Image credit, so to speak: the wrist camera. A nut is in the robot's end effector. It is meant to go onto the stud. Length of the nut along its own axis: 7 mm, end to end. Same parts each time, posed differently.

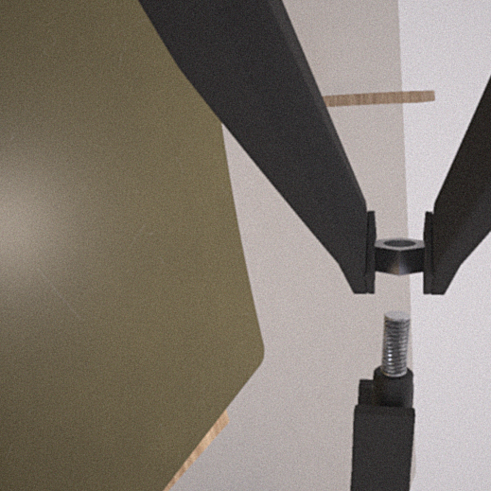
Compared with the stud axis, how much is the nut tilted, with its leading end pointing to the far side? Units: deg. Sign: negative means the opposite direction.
+2
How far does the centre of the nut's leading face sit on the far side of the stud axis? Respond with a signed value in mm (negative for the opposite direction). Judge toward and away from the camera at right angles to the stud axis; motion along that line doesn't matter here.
-7.0
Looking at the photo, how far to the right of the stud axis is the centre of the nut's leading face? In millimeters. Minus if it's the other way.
-0.3
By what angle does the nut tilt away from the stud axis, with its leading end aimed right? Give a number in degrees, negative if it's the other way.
+3
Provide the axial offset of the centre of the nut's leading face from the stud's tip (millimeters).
15.7 mm

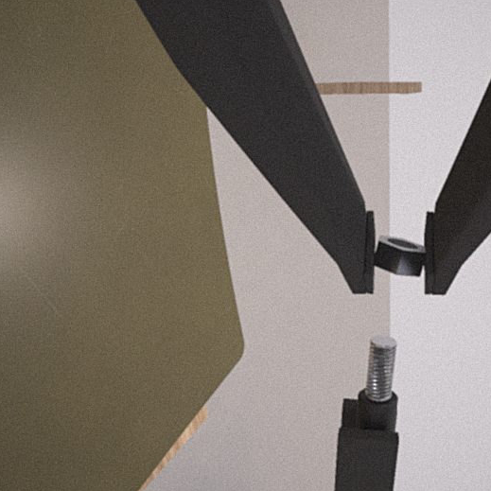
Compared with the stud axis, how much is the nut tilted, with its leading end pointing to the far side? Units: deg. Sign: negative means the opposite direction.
-1
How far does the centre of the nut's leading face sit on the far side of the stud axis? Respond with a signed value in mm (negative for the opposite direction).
-3.3
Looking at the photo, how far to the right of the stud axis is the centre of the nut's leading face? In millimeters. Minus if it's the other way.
+1.4
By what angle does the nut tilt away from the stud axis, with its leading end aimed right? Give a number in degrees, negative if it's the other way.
-9
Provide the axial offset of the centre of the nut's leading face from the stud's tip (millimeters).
22.8 mm

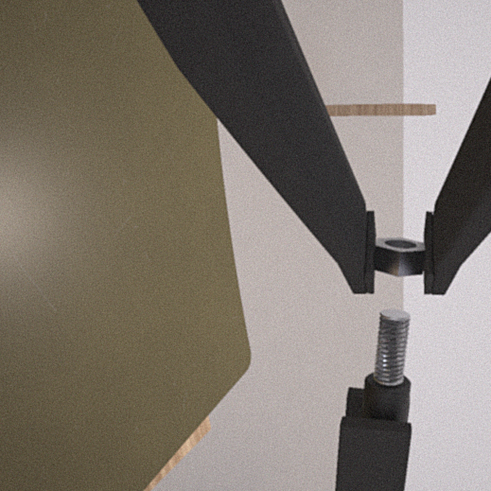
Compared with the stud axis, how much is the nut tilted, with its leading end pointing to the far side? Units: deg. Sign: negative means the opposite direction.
+5
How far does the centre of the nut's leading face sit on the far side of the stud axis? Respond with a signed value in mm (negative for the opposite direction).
+11.2
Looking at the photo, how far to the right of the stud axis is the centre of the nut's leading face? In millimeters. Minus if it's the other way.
-0.5
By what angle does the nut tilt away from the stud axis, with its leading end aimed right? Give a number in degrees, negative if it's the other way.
0
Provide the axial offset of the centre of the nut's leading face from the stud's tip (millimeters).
8.9 mm

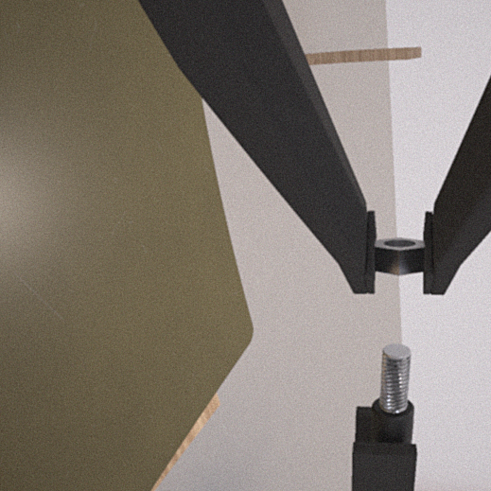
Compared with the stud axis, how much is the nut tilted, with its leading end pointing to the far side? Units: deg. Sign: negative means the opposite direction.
-4
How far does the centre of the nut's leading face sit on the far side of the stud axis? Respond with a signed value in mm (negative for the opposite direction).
+8.2
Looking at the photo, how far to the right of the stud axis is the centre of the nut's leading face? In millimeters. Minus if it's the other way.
-0.7
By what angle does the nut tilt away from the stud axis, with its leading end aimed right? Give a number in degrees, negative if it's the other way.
+3
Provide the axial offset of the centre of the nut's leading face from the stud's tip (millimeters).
20.2 mm
